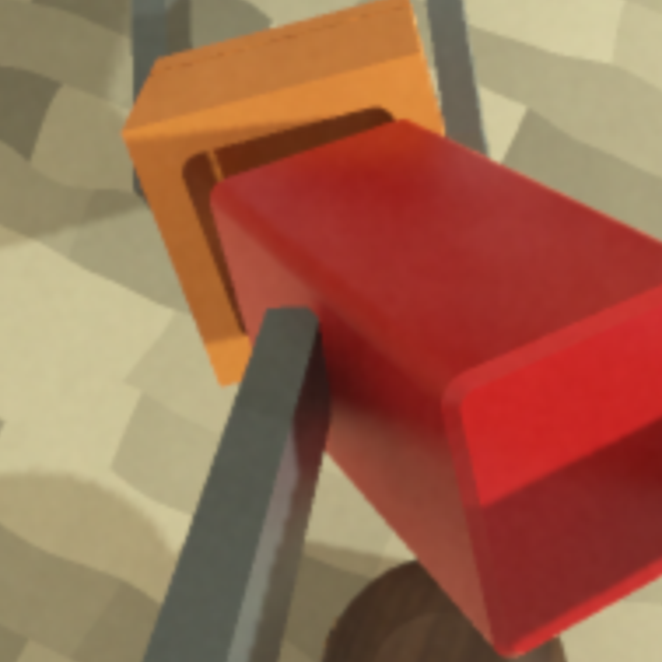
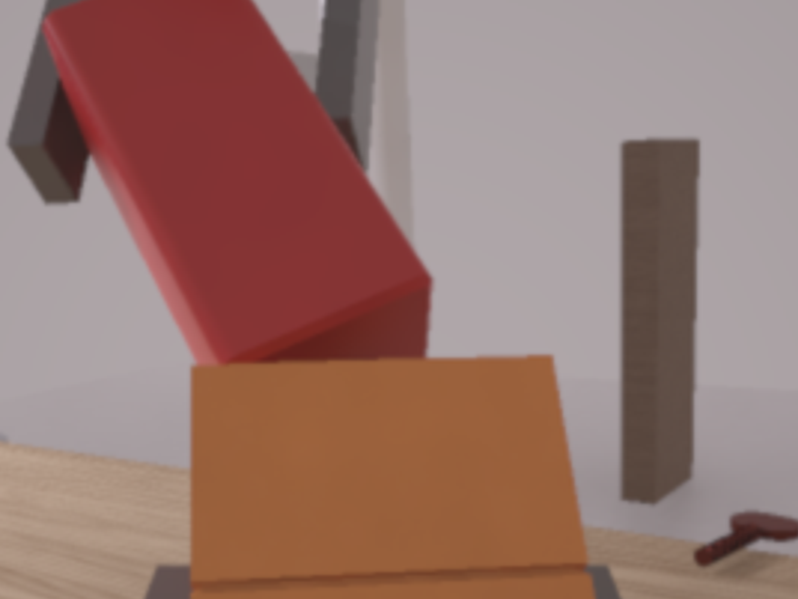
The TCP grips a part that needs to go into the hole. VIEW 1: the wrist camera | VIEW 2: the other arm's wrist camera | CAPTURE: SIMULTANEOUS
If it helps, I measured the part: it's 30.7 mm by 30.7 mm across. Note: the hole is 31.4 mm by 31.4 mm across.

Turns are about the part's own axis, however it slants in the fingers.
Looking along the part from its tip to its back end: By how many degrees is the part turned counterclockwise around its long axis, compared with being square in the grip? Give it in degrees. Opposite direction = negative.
-10.3
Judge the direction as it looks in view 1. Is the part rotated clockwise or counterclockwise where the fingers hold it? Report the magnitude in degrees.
10.3° counterclockwise
